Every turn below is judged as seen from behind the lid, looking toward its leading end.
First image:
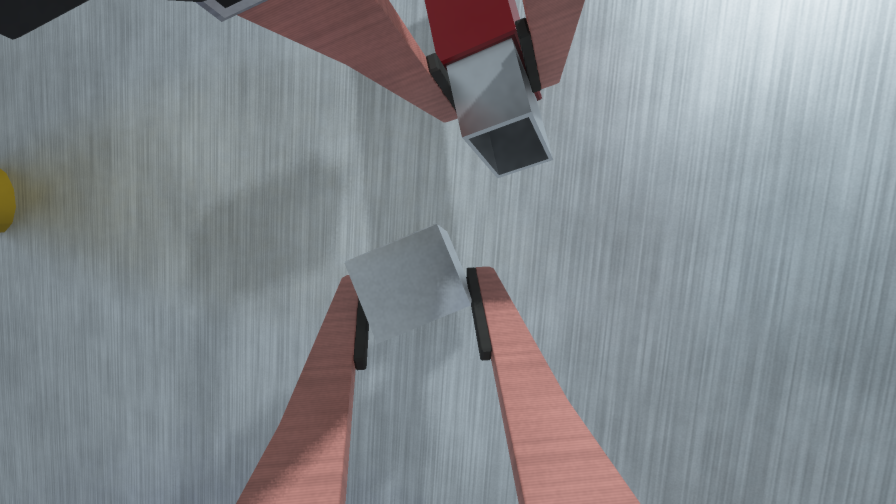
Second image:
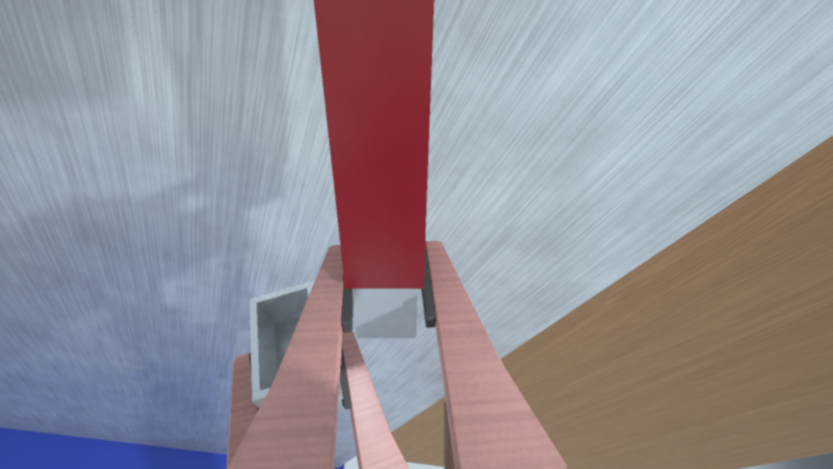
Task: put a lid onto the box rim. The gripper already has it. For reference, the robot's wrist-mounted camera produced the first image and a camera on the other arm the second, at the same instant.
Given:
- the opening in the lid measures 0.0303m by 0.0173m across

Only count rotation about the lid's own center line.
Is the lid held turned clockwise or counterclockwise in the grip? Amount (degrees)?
8 degrees counterclockwise
